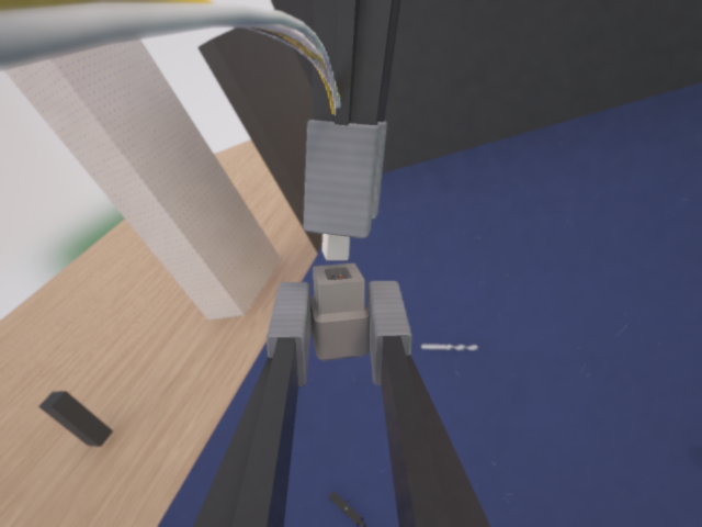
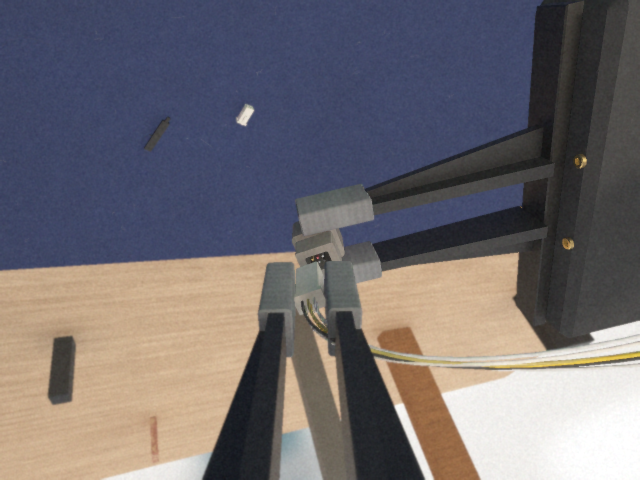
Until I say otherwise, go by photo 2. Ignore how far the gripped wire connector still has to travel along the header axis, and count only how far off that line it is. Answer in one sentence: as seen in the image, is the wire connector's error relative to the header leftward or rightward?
Its error is leftward.
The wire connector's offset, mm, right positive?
-4 mm
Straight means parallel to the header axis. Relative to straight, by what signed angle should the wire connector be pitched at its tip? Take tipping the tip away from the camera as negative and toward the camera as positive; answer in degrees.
+5°
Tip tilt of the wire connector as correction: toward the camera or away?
As correction, the tip should be tilted 5° toward the camera.
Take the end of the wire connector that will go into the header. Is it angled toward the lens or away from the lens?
Away from the lens
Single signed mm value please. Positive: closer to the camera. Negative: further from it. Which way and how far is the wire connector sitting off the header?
-1
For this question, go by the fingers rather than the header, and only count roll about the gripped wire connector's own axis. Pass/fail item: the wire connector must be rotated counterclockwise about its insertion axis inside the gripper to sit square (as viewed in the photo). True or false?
False
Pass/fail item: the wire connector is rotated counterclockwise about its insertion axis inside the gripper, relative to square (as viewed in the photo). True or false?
True
